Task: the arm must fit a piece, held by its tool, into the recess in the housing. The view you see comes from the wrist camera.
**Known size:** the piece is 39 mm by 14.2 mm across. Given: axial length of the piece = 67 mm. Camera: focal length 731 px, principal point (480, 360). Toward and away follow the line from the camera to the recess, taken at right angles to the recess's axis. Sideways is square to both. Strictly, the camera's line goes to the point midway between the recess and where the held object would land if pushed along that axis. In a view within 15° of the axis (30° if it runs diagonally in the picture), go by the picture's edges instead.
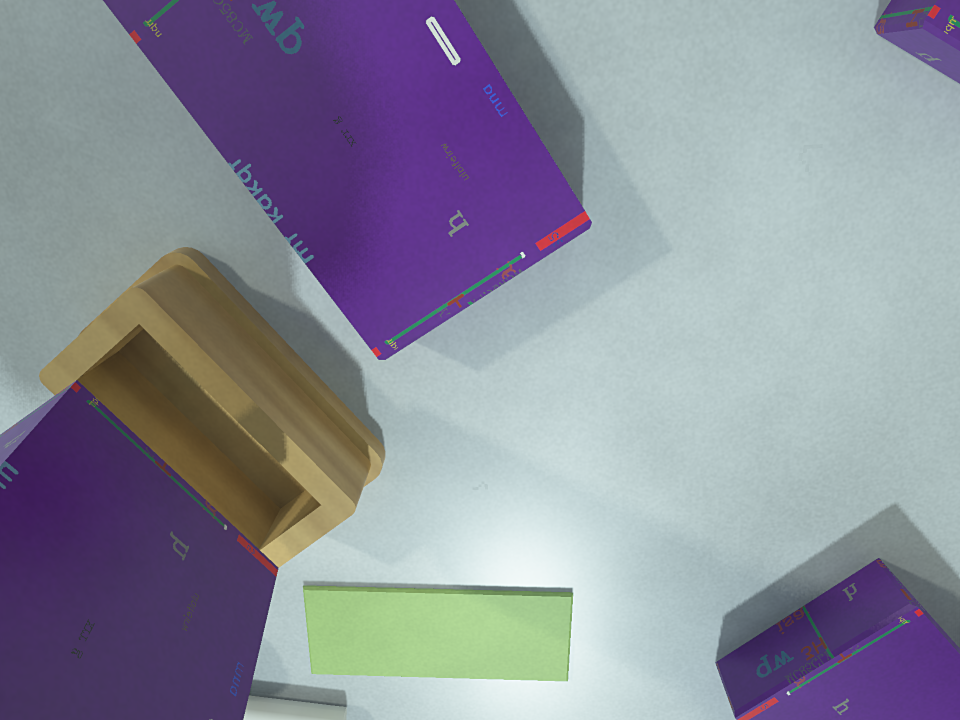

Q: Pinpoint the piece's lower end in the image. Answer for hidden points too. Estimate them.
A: (148, 503)
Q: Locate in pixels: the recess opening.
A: (201, 444)
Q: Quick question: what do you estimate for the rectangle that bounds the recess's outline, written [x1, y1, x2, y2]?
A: [75, 323, 321, 552]
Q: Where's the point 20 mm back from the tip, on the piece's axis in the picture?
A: (94, 607)
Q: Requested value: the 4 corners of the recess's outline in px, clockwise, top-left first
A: (75, 380), (139, 323), (321, 505), (257, 552)
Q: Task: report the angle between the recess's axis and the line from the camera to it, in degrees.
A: 35
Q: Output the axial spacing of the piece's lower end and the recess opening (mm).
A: 14.8
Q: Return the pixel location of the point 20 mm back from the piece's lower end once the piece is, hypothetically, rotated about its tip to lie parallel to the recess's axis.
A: (69, 596)
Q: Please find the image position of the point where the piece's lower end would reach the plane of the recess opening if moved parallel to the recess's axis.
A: (191, 453)
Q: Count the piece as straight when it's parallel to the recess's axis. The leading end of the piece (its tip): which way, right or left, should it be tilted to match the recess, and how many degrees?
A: Right, 8°
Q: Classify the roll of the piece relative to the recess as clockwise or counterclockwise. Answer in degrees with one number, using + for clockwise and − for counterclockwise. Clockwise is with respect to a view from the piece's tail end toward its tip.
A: 5
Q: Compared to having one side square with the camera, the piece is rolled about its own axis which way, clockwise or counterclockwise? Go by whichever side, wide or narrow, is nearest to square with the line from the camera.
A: clockwise
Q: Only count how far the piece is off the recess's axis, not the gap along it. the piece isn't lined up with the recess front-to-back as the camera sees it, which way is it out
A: back, away from the camera
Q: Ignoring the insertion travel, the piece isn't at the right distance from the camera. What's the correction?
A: Bring it closer to the camera.
